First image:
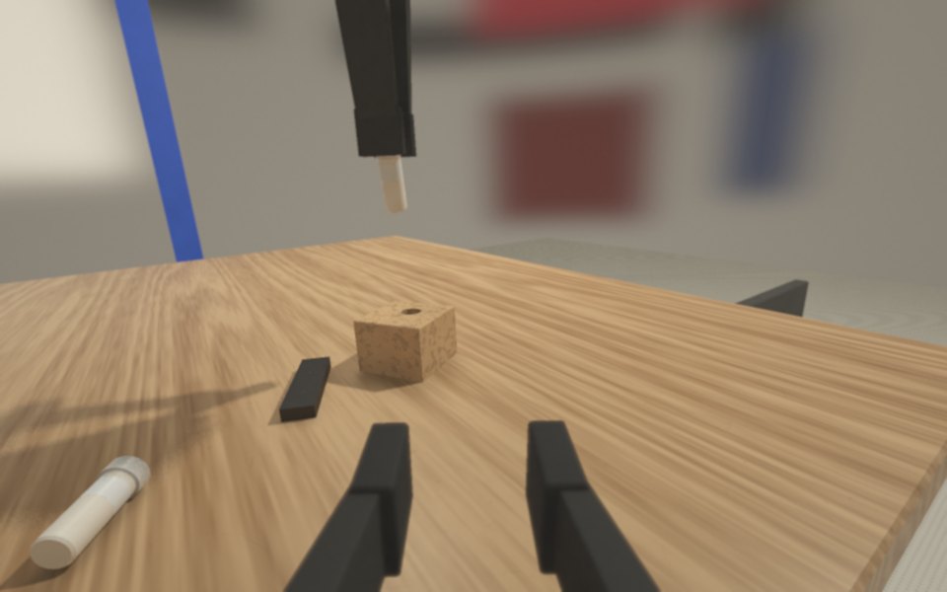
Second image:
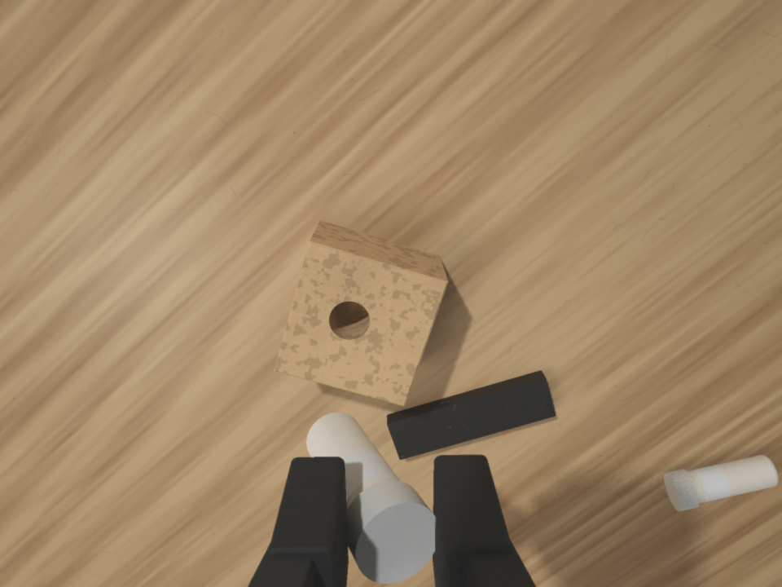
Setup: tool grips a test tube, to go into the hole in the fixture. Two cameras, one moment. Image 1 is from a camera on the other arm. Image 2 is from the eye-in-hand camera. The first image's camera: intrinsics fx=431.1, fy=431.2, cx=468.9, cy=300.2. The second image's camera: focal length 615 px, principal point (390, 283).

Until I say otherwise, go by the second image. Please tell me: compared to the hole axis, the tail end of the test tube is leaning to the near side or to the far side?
Near side

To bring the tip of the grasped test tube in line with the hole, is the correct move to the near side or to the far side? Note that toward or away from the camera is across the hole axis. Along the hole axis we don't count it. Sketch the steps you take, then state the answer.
The second image: tip at (332, 436), hole at (349, 320)
The first image: tip at (396, 208), hole at (410, 311)
Let g be the gap along the axis, d the offset away from the second image's camera, and s the offset to the right in the second image
s ≈ 0.3 mm
In the second image it looks 27.0 mm out along the axis: 0.36 g + 0.93 d = 27.0
In the first image it looks 63.7 mm out along the axis: 0.96 g + 0.13 d - 0.27 s = 63.7
Solving: g = 66.0 mm, d = 3.5 mm
Final answer: Near side

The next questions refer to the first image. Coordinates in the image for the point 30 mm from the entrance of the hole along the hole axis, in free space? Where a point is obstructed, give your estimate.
(407, 266)

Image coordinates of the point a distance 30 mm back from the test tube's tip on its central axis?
(389, 160)

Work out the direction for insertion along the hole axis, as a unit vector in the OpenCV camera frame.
[0.04, 0.96, 0.28]

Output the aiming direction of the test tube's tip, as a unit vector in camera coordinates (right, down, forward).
[0.04, 0.80, 0.60]

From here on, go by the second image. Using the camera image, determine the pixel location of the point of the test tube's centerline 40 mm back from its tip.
(397, 541)

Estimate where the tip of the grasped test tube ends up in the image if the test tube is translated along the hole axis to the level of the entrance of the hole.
(348, 330)

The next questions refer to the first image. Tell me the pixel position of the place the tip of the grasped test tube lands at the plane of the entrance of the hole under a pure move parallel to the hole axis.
(405, 311)

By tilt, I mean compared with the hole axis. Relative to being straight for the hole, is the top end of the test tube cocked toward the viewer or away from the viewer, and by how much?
Toward the viewer, 21°
